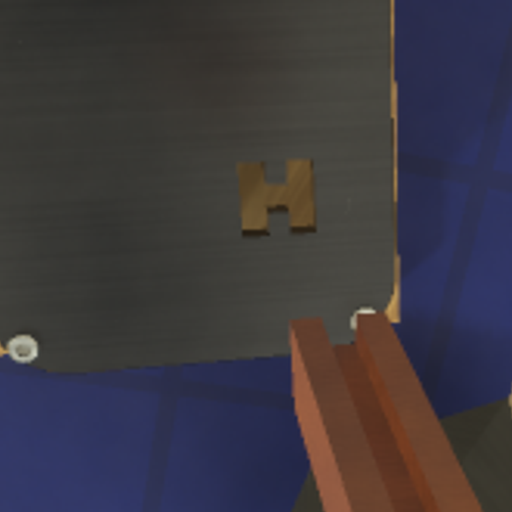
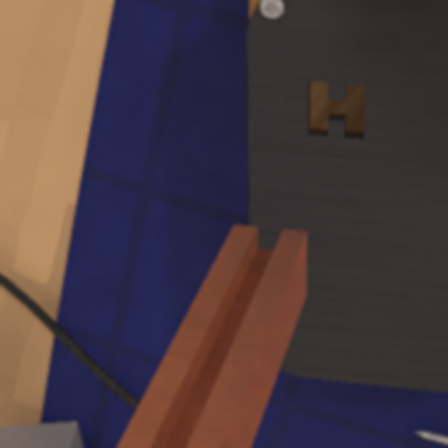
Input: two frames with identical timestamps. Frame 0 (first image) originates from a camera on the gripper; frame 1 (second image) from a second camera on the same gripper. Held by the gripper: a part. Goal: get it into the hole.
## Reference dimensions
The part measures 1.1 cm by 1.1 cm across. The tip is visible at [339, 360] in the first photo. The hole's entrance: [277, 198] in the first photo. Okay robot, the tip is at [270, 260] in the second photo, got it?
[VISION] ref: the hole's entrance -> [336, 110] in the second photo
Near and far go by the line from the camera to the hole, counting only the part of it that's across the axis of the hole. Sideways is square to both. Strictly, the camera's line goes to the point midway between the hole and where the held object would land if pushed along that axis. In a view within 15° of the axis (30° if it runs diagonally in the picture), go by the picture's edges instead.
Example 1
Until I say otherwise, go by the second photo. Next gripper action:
It's lined up and straight, so guide it straight in.
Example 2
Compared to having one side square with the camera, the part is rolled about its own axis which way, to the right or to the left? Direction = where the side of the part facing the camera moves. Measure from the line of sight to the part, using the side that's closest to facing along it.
left
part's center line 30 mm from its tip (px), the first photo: [385, 480]
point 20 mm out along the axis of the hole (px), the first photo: [293, 240]
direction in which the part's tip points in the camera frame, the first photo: [-0.21, -0.50, 0.84]
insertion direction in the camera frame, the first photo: [-0.21, -0.50, 0.84]
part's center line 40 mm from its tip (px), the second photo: [202, 414]
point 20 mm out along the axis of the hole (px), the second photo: [319, 148]
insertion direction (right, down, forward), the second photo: [0.19, -0.43, 0.88]
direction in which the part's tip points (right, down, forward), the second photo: [0.19, -0.43, 0.88]
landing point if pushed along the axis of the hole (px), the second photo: [336, 110]
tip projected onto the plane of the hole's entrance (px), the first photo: [277, 197]
